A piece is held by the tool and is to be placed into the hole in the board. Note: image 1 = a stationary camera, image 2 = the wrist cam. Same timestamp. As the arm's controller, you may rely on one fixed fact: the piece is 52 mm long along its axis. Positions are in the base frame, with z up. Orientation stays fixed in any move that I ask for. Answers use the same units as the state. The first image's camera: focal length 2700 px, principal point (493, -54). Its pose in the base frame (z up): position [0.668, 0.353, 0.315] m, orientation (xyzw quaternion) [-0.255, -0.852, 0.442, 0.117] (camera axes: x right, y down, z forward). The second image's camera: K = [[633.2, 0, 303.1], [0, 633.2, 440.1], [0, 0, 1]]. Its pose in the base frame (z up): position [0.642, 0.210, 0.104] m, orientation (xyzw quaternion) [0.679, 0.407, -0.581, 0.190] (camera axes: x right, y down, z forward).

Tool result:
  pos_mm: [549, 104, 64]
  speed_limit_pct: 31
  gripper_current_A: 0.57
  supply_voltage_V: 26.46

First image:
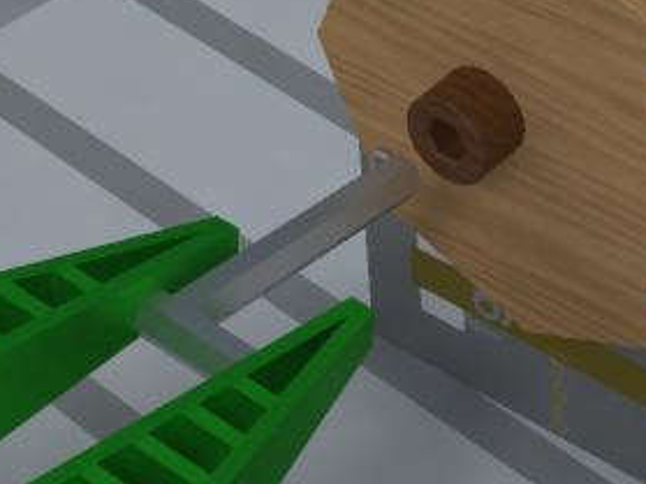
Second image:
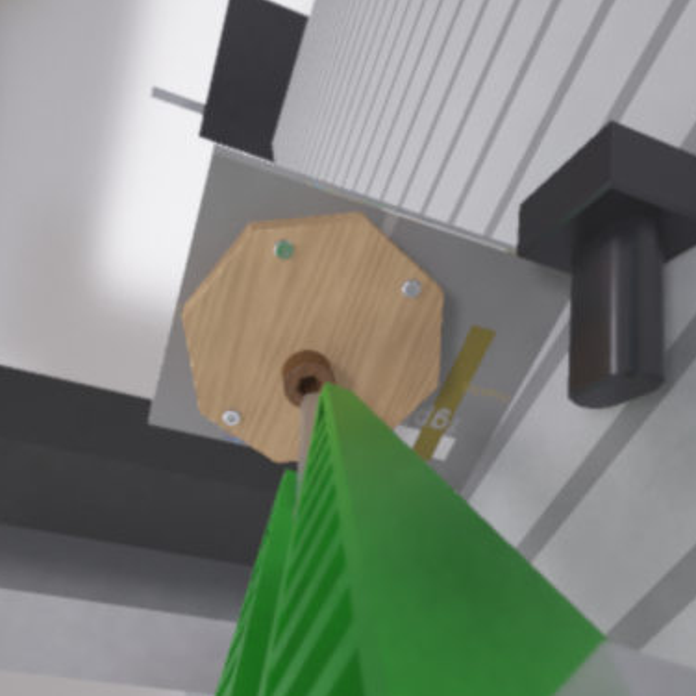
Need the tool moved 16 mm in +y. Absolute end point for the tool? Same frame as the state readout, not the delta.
[549, 120, 64]
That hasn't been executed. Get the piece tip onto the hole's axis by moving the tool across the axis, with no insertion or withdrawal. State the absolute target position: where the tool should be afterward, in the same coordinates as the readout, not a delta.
[549, 104, 64]
